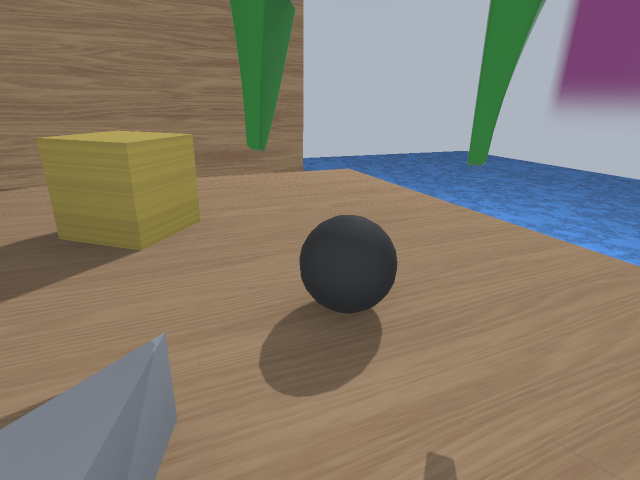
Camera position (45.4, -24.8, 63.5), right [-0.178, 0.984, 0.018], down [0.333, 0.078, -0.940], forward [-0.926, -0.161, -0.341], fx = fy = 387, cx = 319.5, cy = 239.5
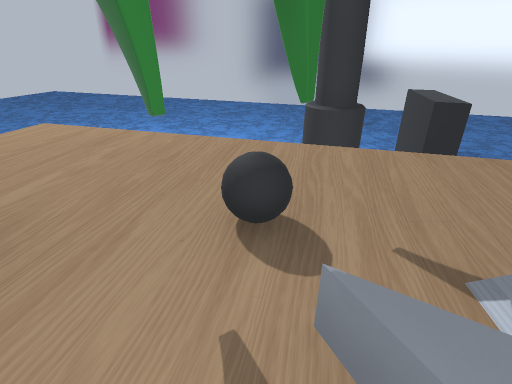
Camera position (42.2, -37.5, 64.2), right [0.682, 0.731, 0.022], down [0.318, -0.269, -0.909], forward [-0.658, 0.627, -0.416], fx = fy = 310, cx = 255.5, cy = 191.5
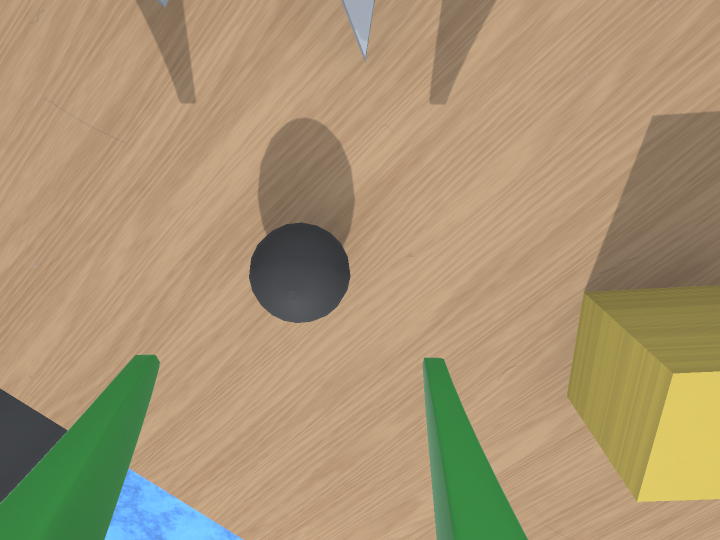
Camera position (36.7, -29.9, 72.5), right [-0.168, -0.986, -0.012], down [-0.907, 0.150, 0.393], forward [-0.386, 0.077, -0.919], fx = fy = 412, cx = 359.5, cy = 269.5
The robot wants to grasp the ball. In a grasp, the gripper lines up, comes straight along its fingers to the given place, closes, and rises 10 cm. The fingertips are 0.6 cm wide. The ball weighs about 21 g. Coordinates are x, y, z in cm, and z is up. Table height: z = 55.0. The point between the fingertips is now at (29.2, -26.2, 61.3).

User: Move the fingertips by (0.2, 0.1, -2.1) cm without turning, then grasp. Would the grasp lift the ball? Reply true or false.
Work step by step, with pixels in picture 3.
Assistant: Open fingertips: (178, 321) and (412, 324)
Their height above the table: 4.2 cm
Way in: clear.
Between the pads: nothing. They close 0.4 cm short of it.
Answer: false

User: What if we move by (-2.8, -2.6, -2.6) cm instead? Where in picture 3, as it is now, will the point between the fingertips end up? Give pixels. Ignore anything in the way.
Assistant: (378, 370)

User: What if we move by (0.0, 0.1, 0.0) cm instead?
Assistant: (286, 360)

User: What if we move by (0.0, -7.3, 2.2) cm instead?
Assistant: (544, 372)

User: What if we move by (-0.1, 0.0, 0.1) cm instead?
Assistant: (289, 365)

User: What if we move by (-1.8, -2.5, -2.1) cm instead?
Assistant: (372, 359)

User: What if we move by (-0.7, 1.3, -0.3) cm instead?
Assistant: (258, 377)

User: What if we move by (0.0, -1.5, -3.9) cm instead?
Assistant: (342, 299)
